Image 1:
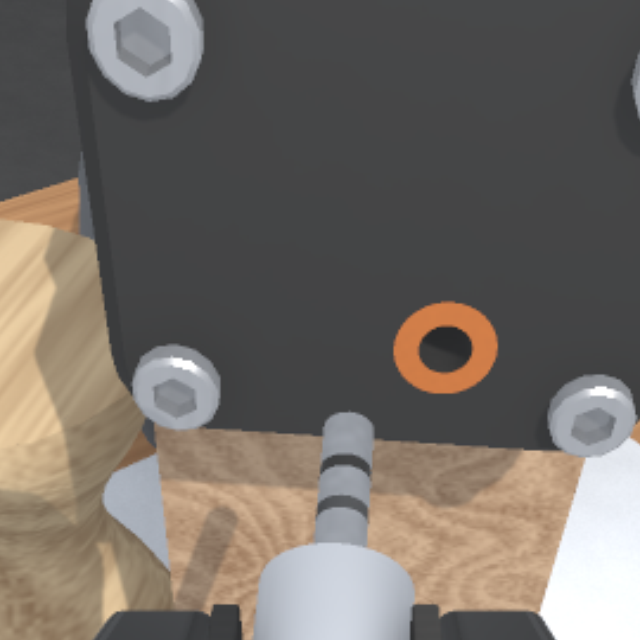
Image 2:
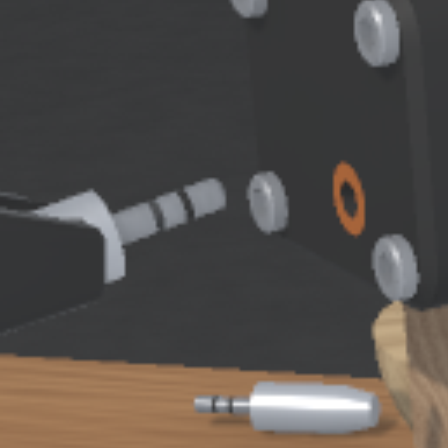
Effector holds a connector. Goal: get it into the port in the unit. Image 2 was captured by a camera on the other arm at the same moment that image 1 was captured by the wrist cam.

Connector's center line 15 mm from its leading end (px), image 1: x=335, y=603
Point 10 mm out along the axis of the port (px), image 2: x=266, y=215
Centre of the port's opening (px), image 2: x=349, y=199
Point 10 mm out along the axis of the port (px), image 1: x=448, y=431
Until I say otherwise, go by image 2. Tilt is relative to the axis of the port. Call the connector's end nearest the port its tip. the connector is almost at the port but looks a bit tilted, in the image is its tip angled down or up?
its tip is angled up.
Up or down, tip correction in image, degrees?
Down 9°
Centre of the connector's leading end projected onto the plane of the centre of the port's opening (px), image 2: x=320, y=171
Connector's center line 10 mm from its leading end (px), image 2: x=139, y=221
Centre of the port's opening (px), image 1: x=445, y=349
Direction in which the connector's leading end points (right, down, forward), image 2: [0.86, -0.36, 0.37]
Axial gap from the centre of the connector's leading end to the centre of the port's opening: 12.1 mm
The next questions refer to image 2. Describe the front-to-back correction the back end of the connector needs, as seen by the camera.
Leaning toward the camera
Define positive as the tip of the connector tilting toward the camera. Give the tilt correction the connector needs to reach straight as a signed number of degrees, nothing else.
-4
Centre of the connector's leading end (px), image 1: x=349, y=424
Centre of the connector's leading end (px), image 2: x=221, y=191
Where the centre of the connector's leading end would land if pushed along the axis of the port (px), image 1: x=353, y=324
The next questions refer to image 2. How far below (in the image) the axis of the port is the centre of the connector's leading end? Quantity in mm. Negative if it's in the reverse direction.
-3.6
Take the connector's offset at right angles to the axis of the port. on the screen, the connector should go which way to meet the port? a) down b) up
a
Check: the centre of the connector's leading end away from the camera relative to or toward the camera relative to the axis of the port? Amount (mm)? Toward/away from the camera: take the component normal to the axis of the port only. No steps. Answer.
Away, 6.5 mm
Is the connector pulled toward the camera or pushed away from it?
pushed
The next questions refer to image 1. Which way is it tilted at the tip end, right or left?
right
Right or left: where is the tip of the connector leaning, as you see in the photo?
right
